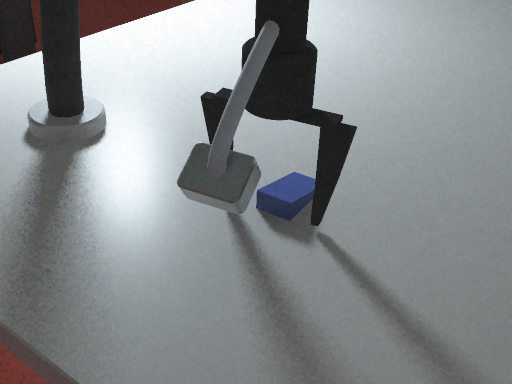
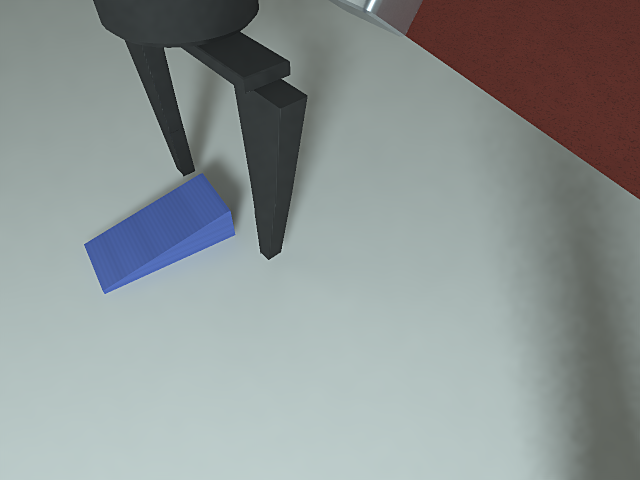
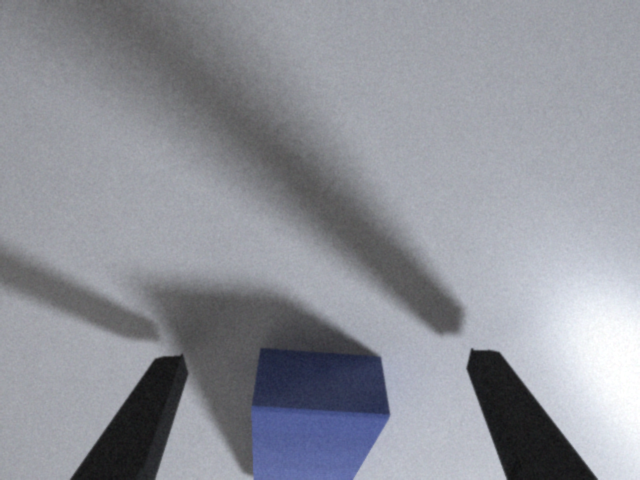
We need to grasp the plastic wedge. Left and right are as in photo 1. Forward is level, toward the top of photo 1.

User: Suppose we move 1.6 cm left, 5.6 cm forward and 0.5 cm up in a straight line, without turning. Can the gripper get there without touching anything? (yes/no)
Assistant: no
